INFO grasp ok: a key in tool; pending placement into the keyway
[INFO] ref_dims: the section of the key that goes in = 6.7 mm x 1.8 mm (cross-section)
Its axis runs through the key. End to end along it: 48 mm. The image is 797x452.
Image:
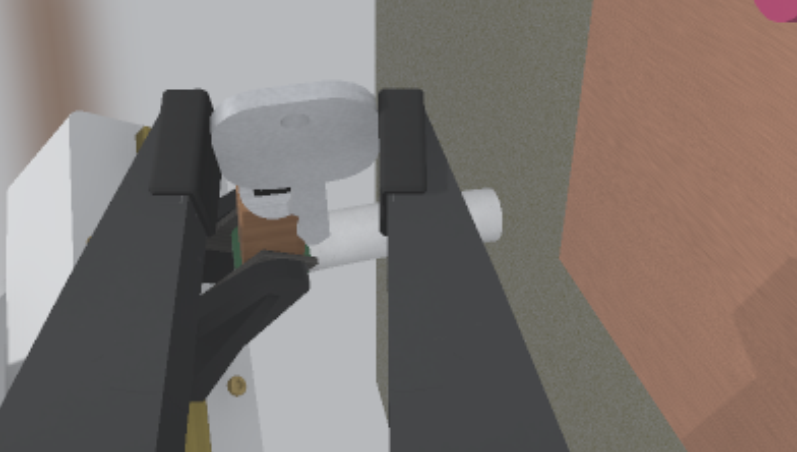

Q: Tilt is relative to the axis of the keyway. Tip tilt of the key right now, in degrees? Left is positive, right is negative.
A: -6.4°

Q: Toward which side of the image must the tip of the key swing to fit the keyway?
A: Left

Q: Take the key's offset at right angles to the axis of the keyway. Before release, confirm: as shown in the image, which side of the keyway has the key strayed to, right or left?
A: Right

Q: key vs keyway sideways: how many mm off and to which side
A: 8.0 mm, right

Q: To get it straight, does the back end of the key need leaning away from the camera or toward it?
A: Away from the camera

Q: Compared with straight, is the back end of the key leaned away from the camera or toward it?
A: Toward the camera

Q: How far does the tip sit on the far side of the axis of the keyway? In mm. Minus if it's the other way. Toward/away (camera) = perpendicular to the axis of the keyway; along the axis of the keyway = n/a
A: -10.3
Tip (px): [312, 240]
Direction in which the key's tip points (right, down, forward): [-0.02, 0.49, 0.87]
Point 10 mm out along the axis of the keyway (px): [273, 162]
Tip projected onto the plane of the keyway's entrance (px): [312, 241]
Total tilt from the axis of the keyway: 6.6°
